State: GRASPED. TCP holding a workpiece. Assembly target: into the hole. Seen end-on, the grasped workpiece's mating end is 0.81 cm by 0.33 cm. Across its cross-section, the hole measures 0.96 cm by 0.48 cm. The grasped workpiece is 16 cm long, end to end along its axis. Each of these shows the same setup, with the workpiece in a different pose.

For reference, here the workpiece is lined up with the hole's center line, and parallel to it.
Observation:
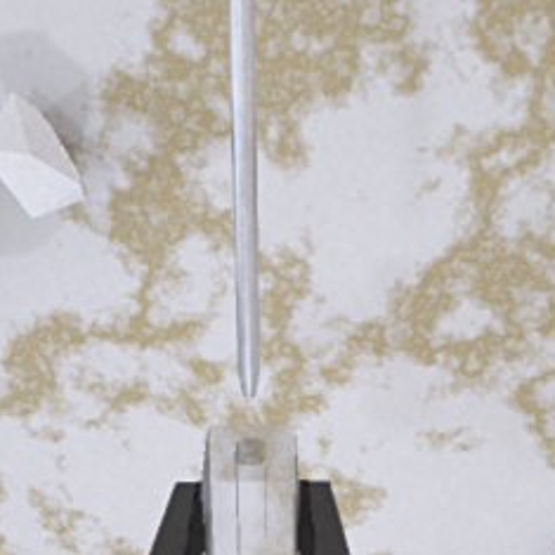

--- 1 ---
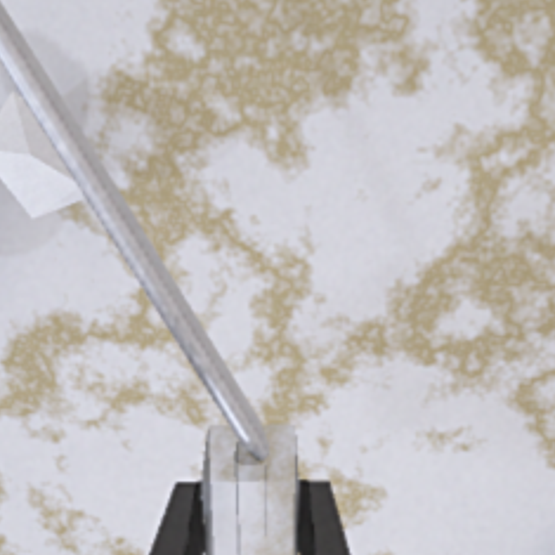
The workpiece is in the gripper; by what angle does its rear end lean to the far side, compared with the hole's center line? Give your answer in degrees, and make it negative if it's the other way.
1.9
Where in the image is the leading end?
[263, 452]

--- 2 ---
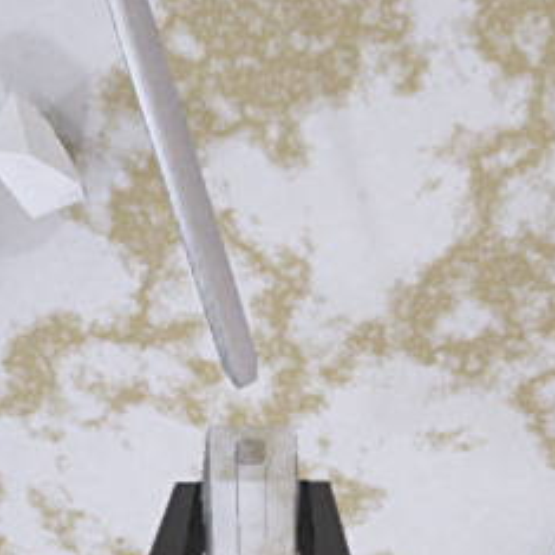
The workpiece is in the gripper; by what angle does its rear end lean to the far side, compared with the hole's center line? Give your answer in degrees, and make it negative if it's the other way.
9.1
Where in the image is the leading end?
[247, 384]

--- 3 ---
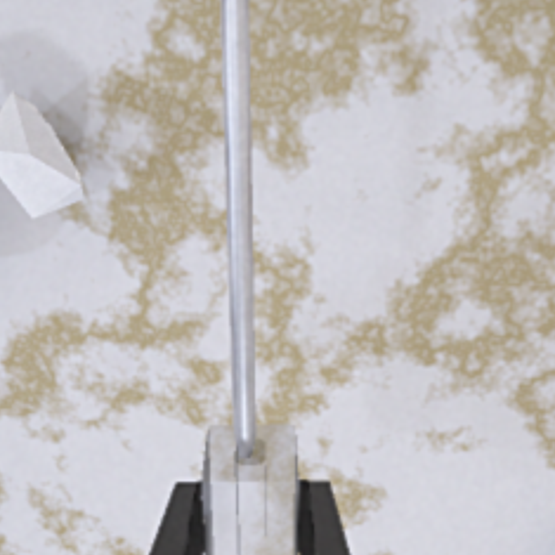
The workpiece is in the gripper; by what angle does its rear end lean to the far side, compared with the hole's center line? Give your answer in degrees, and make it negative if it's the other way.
-1.0
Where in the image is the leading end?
[244, 450]

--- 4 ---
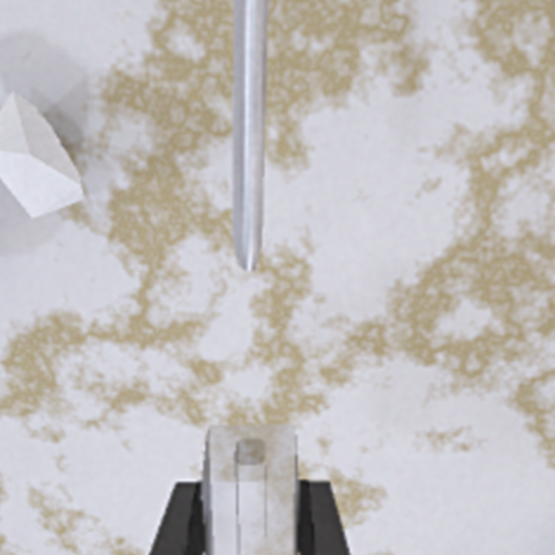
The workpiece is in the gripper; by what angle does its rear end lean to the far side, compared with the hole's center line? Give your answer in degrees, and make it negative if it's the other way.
0.3
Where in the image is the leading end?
[246, 266]

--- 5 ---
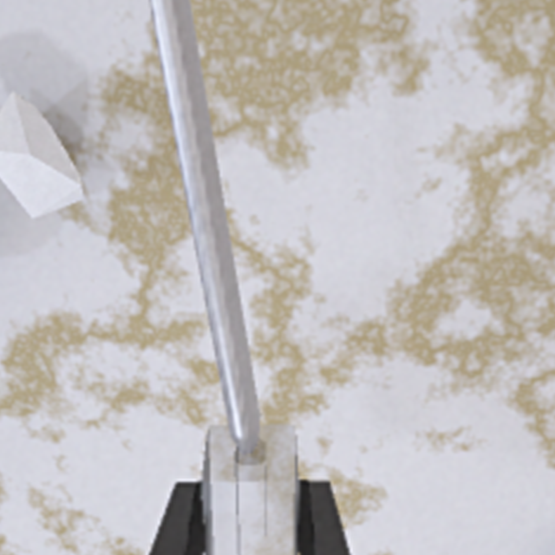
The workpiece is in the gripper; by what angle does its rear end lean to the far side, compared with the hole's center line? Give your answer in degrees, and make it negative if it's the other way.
0.3
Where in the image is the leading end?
[249, 447]

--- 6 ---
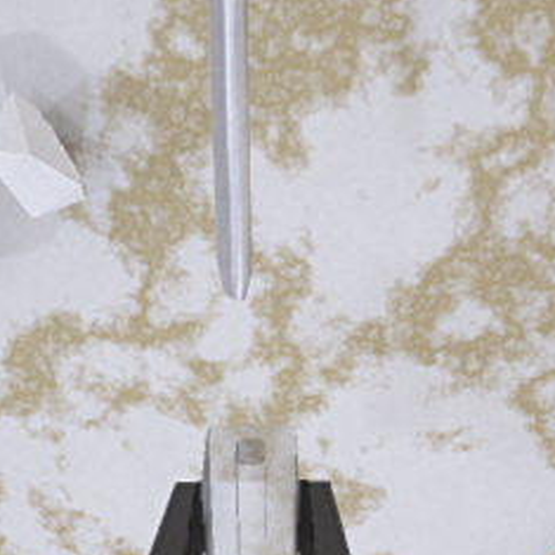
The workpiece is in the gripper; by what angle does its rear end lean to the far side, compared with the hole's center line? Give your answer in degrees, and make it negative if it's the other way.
0.0
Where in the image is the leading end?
[235, 295]

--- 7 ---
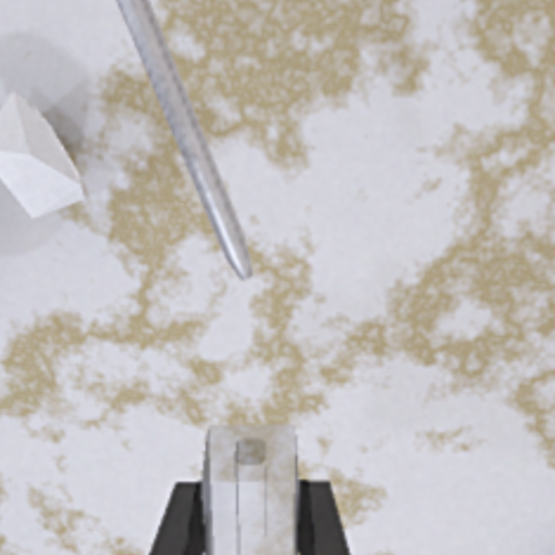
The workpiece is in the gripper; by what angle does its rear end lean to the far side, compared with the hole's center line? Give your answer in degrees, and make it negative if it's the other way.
-6.5
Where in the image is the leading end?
[246, 272]
